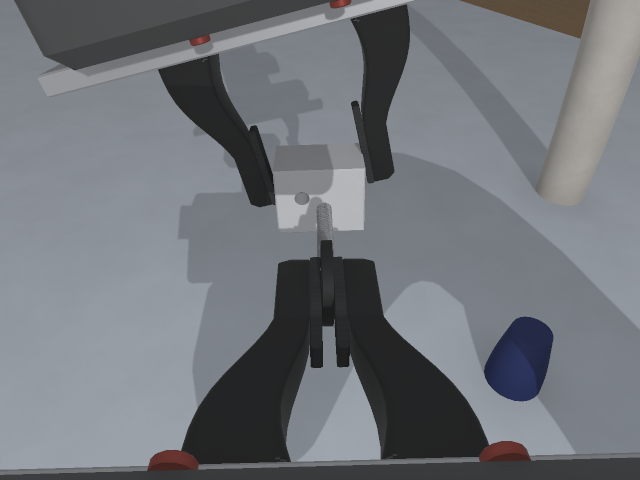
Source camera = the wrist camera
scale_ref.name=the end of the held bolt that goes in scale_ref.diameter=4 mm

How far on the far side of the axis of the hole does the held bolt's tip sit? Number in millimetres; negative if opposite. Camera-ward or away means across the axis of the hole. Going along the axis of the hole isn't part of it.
-6.7

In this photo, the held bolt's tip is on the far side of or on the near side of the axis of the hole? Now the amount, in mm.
near side, 6.7 mm

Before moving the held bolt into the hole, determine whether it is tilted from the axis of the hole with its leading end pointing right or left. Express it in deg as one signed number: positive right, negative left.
0

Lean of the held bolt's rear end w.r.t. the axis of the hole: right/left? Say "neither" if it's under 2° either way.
neither

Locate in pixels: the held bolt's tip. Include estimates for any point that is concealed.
(324, 208)

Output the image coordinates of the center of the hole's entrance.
(302, 198)

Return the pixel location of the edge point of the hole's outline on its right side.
(309, 198)

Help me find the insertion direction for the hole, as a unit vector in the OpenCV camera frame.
[-0.02, -0.57, 0.82]

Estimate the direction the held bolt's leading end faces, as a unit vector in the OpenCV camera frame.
[-0.02, -0.57, 0.82]

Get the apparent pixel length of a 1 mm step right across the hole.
3.4

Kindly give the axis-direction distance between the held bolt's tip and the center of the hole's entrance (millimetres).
16.6 mm

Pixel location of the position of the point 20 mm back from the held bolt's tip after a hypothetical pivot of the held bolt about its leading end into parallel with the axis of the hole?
(325, 254)

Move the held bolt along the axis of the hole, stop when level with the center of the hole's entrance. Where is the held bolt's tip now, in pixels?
(323, 178)

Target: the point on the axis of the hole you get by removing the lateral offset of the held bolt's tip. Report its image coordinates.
(300, 229)

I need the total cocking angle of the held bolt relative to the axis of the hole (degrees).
0°
